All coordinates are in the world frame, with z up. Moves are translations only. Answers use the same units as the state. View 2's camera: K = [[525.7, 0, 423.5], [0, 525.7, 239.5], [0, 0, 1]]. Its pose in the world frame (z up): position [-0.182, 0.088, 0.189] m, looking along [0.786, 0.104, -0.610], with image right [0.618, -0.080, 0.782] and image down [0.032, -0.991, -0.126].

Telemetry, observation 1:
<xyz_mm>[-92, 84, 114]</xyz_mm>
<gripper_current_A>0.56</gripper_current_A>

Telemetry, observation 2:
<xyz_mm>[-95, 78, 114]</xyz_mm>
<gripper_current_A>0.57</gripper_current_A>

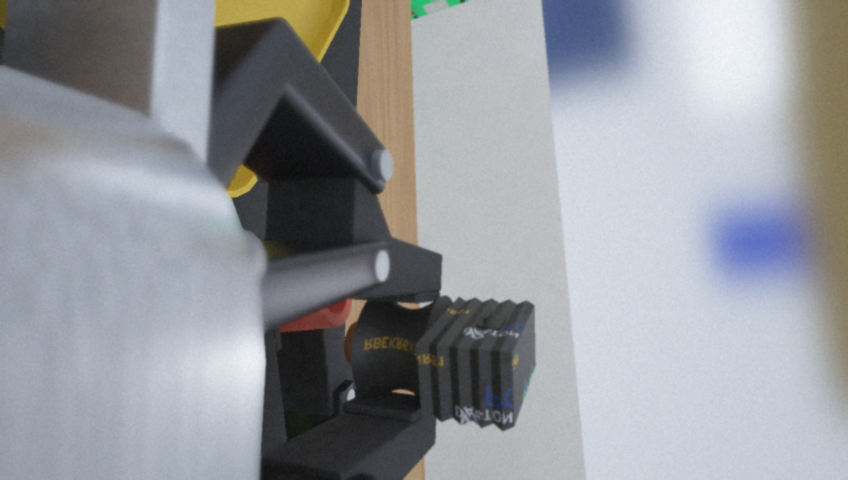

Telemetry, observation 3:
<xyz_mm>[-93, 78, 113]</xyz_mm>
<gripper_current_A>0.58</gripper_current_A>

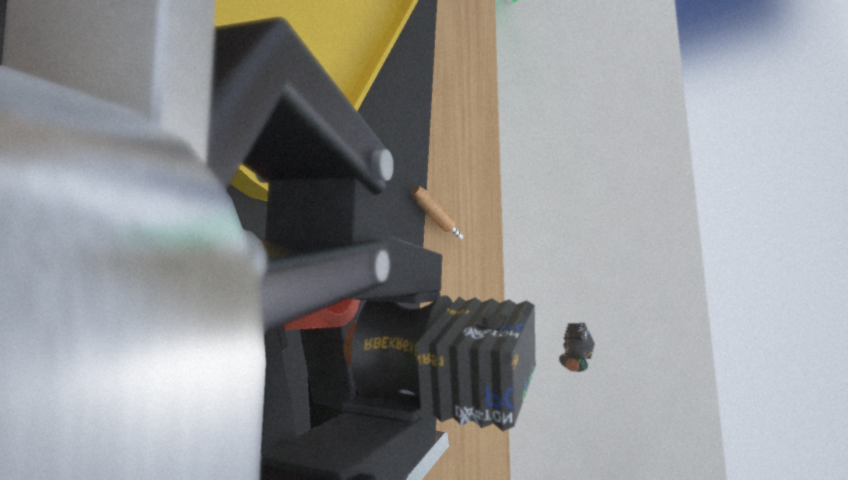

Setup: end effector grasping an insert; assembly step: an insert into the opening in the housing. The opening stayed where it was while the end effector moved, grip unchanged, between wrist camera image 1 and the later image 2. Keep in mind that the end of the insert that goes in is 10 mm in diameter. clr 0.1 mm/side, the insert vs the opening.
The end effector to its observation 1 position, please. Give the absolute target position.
[-92, 84, 114]

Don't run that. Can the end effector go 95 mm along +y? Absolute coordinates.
[-93, 173, 113]
